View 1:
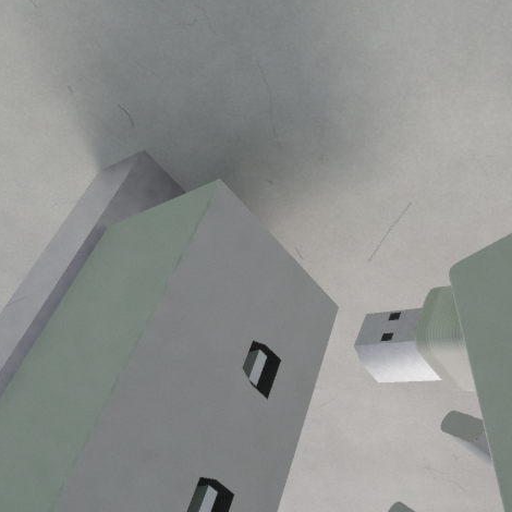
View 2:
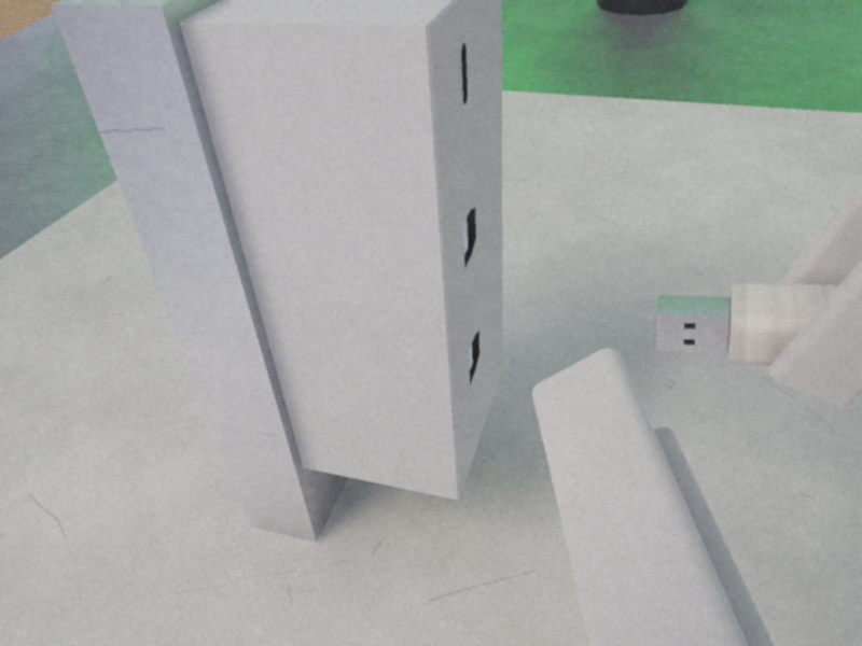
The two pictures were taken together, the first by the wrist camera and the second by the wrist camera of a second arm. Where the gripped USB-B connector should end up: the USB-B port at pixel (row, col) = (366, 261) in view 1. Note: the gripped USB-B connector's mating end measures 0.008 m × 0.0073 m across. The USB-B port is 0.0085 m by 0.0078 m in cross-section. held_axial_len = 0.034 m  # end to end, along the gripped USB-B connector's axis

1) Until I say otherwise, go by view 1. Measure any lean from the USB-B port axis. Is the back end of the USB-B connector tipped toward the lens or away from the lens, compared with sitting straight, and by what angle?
Toward the lens, 4°
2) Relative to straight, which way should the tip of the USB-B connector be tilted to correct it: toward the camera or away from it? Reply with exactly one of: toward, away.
toward
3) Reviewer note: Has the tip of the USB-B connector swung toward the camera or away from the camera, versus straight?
The tip has swung 4° away from the camera.
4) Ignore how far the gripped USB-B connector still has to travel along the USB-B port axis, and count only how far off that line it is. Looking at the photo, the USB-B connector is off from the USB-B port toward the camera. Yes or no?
Yes
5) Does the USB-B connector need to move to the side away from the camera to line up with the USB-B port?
Yes
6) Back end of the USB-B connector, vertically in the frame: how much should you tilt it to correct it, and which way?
7°, up
